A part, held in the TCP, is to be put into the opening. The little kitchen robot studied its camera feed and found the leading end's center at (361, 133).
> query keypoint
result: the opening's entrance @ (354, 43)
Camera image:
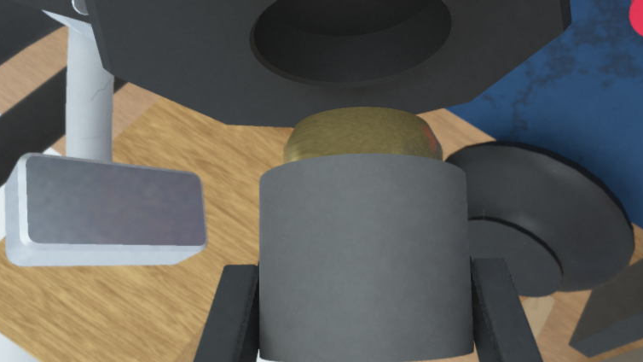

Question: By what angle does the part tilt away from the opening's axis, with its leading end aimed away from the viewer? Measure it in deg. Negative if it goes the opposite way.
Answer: 0
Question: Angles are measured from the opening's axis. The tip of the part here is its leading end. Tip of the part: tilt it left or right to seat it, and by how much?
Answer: Left by 4°
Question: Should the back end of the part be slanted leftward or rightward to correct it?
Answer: It should be slanted rightward.
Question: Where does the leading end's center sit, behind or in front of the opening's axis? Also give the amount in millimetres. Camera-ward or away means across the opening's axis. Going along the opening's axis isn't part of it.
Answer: Behind, 17.6 mm
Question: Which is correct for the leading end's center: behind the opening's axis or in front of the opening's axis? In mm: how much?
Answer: Behind, 17.6 mm
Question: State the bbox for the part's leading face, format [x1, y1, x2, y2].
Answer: [293, 106, 429, 153]
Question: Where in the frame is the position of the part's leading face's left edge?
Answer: (294, 135)
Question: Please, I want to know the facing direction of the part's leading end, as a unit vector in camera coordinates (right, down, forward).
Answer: [-0.03, -0.99, 0.12]
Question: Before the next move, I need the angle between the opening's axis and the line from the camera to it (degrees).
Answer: 62°
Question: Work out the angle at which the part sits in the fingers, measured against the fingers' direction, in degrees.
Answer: 46°
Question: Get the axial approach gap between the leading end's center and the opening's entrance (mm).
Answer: 7.9 mm
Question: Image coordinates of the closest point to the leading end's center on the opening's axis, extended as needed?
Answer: (358, 93)
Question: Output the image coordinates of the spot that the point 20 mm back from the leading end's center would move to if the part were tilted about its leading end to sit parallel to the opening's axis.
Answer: (371, 241)
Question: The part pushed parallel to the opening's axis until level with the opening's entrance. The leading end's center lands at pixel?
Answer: (358, 92)
